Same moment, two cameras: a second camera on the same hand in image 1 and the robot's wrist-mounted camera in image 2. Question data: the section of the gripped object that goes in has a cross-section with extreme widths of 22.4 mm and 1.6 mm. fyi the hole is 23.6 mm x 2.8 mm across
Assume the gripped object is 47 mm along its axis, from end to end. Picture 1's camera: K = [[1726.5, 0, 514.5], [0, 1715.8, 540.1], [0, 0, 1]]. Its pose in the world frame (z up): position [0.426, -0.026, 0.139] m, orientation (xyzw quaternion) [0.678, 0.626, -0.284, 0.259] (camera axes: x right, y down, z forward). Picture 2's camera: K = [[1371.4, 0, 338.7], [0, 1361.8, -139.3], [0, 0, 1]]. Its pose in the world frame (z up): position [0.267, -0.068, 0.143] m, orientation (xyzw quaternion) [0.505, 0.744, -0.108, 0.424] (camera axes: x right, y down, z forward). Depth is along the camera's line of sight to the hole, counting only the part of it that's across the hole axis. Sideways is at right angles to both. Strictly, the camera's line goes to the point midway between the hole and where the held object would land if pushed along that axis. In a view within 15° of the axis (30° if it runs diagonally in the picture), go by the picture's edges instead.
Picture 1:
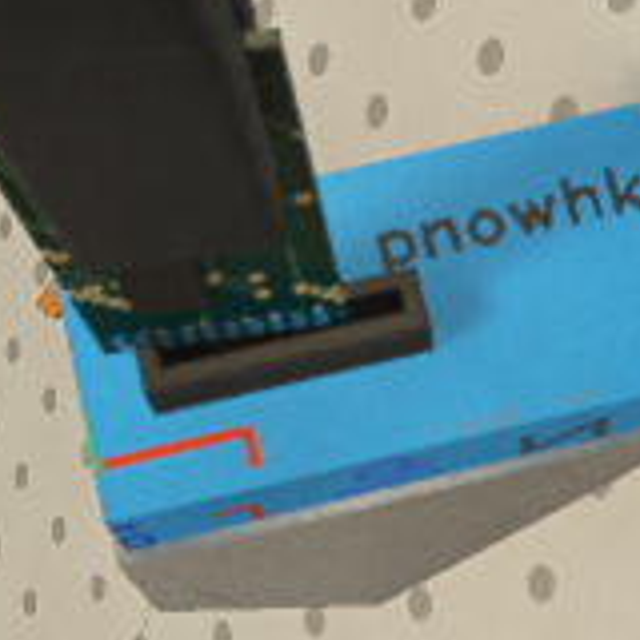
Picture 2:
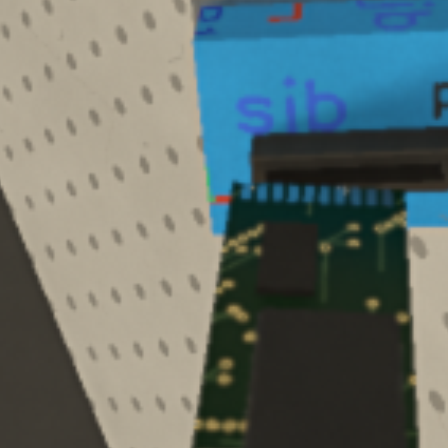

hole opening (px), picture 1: [280, 328]
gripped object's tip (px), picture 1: [226, 331]
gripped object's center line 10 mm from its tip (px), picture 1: [207, 287]
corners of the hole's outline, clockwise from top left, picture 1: [152, 343], [400, 286], [407, 313], [158, 371]
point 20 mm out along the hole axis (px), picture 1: [248, 236]
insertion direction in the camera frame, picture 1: [0.00, 0.26, 0.97]
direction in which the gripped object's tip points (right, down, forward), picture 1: [0.00, 0.26, 0.97]
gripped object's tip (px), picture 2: [318, 190]
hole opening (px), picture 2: [354, 175]
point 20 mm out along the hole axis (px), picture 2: [354, 269]
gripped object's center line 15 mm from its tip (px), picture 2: [315, 261]
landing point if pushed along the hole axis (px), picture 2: [319, 178]
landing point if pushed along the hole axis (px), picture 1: [231, 342]
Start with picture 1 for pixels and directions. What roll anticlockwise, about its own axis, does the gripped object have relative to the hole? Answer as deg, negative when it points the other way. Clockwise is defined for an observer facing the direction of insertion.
-6
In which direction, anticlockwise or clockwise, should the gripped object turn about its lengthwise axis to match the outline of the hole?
anticlockwise
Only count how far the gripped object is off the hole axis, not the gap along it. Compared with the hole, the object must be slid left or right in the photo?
Right
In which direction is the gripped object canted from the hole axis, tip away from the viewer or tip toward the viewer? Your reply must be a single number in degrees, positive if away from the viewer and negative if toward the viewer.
0
